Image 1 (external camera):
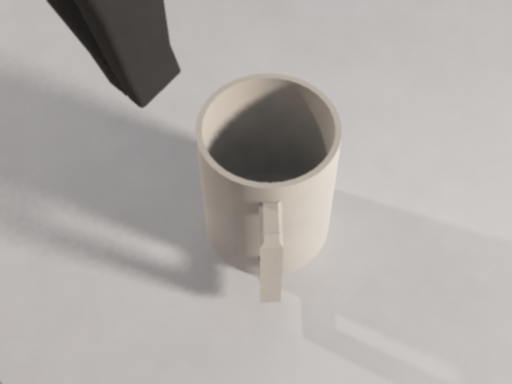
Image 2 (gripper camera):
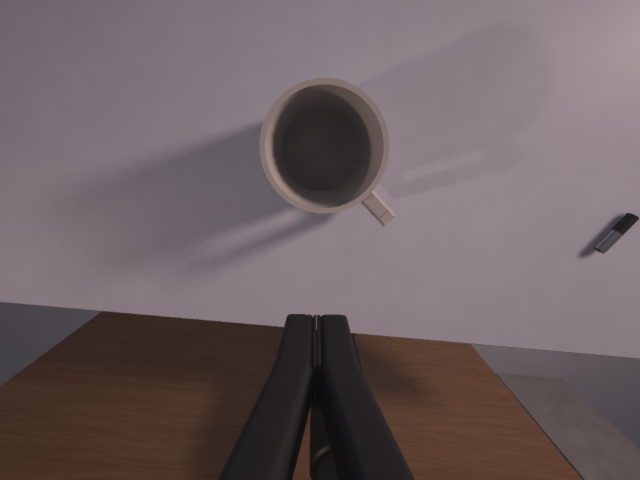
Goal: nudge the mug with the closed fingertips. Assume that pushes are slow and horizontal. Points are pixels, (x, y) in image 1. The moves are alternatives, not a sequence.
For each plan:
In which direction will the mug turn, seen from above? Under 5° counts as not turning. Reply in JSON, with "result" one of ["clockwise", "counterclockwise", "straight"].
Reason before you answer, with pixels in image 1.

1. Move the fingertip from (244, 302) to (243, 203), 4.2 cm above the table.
Center of mass: (267, 193)
Looking along the push, its line passes 1.5 cm left of the center of mass.
Pushing on the left turns it clockwise.
Answer: {"result": "clockwise"}

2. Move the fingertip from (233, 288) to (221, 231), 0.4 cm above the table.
Center of mass: (267, 193)
Looking along the push, its line passes 3.0 cm left of the center of mass.
Pushing on the left turns it clockwise.
Answer: {"result": "clockwise"}

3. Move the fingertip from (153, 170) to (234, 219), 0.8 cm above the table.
Center of mass: (267, 193)
Looking along the push, its line passes 1.1 cm right of the center of mass.
Pushing on the right turns it counterclockwise.
Answer: {"result": "counterclockwise"}

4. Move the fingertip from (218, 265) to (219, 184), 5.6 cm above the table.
Center of mass: (267, 193)
Looking along the push, its line passes 2.9 cm left of the center of mass.
Pushing on the left turns it clockwise.
Answer: {"result": "clockwise"}

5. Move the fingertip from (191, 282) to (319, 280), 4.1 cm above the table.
Center of mass: (267, 193)
Looking along the push, its line passes 5.9 cm right of the center of mass.
Pushing on the right turns it counterclockwise.
Answer: {"result": "counterclockwise"}
